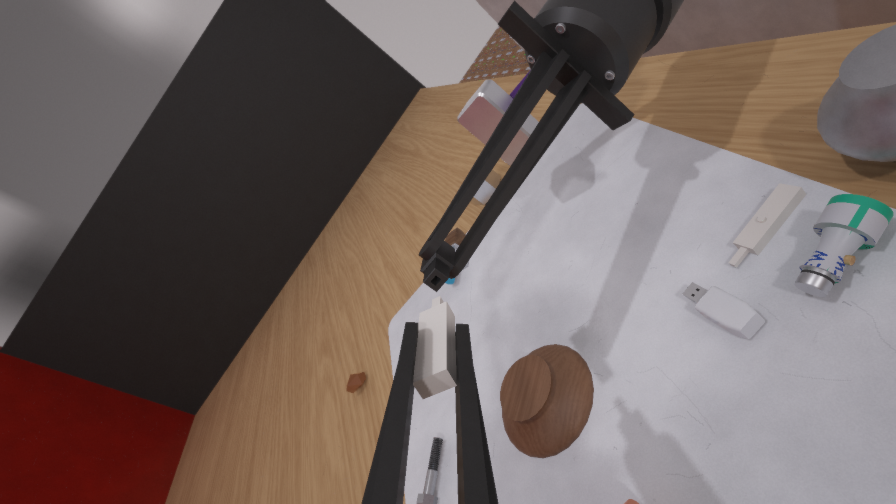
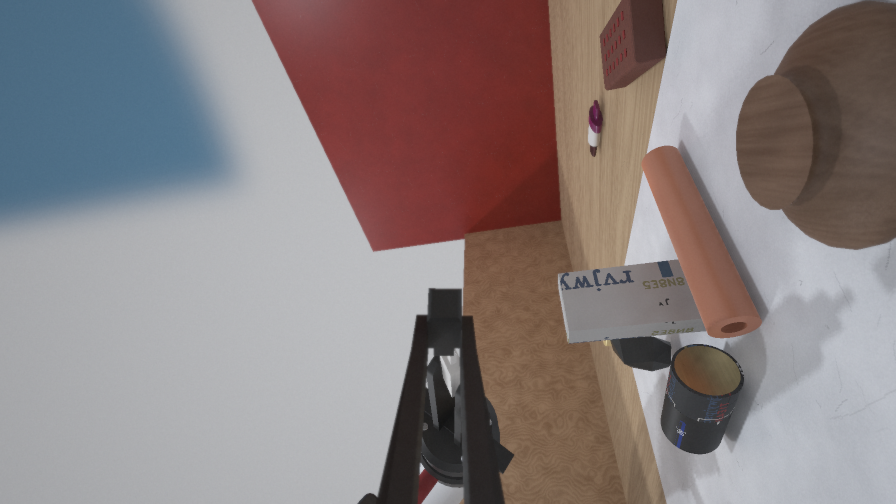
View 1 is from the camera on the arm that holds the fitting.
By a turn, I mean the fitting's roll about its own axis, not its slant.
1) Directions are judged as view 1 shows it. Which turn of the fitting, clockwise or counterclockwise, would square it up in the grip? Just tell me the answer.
clockwise
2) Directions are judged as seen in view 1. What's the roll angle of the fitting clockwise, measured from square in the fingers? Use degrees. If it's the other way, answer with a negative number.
-29
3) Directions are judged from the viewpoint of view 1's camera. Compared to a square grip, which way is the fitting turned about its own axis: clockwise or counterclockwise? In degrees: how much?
counterclockwise, 29 degrees
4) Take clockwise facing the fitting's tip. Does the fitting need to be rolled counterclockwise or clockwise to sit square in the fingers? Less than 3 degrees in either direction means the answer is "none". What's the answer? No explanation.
counterclockwise
